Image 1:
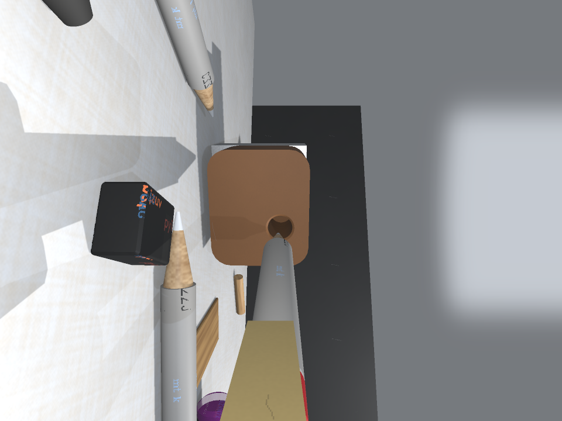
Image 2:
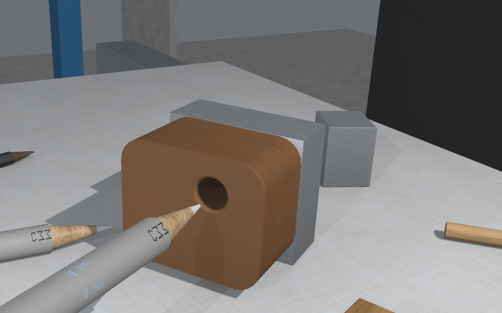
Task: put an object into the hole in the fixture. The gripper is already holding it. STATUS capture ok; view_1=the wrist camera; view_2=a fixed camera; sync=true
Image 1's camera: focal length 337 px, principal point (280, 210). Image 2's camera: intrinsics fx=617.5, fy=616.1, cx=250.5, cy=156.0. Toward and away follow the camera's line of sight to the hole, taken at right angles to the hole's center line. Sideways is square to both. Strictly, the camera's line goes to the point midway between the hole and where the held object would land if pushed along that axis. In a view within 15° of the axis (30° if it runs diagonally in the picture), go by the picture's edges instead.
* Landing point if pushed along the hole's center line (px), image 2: (211, 197)
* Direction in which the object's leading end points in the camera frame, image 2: [0.47, -0.29, 0.83]
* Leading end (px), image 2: (199, 205)
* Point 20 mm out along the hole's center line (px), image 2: (185, 213)
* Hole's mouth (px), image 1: (280, 228)
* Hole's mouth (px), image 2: (210, 194)
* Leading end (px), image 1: (278, 233)
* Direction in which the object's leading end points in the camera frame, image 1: [0.00, -0.22, 0.98]
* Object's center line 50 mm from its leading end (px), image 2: (119, 257)
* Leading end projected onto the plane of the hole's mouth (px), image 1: (278, 228)
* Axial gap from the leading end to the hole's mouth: 9.9 mm
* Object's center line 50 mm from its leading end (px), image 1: (277, 266)
